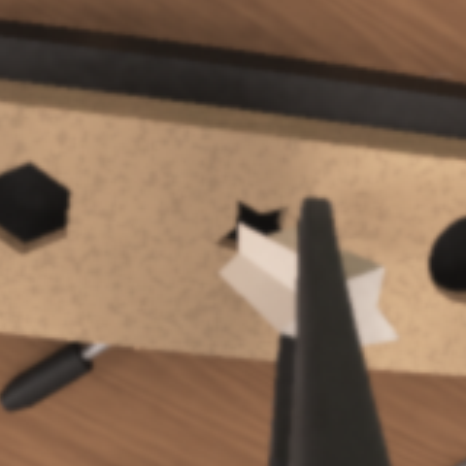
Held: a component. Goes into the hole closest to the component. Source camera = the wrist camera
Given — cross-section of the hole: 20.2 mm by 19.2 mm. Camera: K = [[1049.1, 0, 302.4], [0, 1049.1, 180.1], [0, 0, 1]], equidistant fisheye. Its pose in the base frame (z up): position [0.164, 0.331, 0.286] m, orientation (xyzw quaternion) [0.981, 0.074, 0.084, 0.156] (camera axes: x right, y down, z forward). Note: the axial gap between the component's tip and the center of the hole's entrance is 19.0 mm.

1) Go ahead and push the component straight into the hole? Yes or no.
No. Tilt the component's rear end 8 deg left and 15 deg to the far side, pivoting on its tip. Move the component 0.6 mm right and 1.5 mm to the far side. Then push it straight in.

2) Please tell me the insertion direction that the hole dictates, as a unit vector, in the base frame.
[0.00, 0.00, -1.00]

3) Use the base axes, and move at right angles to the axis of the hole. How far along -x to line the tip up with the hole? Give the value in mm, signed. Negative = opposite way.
-1.1

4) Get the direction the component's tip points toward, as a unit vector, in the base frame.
[-0.02, -0.29, -0.96]

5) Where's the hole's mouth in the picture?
(257, 236)

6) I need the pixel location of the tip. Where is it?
(262, 261)

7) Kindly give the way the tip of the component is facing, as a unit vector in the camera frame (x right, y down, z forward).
[-0.21, -0.04, 0.98]

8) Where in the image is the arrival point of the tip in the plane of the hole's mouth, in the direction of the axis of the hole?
(253, 230)
